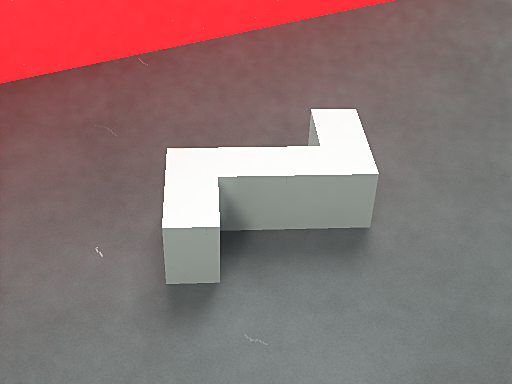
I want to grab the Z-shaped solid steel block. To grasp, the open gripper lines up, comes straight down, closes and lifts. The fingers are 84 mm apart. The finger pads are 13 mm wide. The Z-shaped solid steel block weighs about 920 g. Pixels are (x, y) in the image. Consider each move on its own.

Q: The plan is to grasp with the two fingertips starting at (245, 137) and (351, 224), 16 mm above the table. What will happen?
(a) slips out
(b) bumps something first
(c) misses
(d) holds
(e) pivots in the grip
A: e

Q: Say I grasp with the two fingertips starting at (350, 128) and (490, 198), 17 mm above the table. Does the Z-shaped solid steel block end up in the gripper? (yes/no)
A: no

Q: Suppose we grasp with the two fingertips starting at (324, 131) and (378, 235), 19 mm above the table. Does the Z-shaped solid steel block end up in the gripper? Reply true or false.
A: false

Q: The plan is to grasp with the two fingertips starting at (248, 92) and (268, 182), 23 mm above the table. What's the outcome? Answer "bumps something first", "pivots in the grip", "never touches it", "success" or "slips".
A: bumps something first

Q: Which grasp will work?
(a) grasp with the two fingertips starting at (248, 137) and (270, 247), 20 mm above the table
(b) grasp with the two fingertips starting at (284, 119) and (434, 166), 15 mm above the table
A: (a)

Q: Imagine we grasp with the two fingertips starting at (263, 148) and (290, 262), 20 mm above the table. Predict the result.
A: It's held firmly, and lifts cleanly.

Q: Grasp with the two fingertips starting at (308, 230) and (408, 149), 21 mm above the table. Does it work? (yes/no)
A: no

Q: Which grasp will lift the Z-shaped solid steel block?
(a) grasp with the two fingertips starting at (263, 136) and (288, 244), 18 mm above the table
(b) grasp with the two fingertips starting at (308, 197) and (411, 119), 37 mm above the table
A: (a)

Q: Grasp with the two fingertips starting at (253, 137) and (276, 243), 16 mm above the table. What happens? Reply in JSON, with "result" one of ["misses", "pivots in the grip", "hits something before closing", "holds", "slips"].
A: {"result": "holds"}

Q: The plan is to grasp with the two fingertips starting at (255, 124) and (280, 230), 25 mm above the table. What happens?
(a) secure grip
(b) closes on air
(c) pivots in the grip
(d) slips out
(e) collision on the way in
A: a
